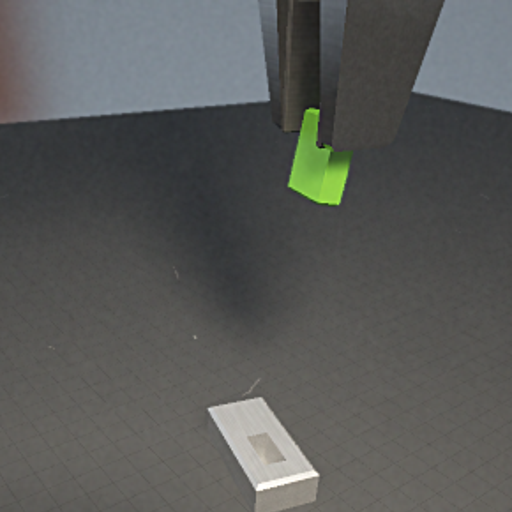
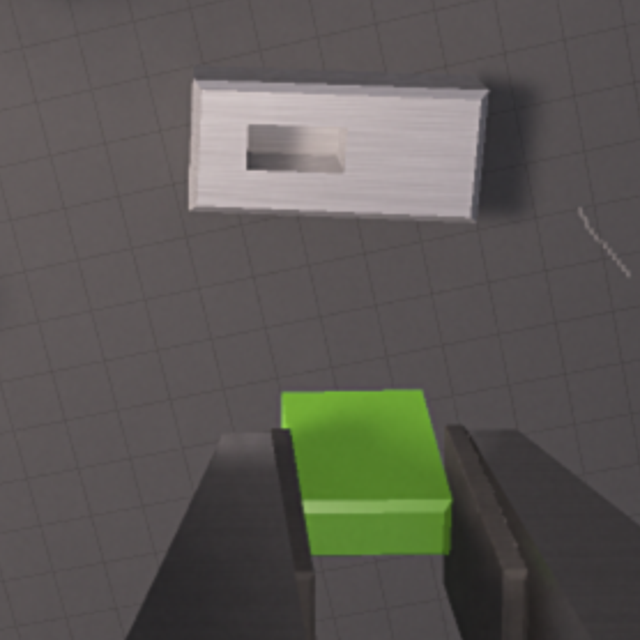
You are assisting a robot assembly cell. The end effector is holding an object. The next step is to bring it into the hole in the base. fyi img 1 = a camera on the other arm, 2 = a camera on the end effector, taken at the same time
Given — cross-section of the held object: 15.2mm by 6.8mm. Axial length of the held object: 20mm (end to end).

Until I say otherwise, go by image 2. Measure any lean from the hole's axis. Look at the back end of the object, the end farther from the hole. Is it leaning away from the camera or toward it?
Away

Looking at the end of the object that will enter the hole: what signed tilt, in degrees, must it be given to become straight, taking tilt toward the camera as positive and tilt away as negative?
-10.0°

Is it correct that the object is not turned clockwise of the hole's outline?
Yes

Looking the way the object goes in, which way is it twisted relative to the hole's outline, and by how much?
Counterclockwise, 4.3°

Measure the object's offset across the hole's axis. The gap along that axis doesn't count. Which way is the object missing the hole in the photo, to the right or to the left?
It's missing it to the left.

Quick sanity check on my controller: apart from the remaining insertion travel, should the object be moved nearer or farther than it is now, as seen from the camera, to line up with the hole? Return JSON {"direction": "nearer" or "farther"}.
{"direction": "nearer"}

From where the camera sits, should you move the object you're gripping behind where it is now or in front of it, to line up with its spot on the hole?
In front
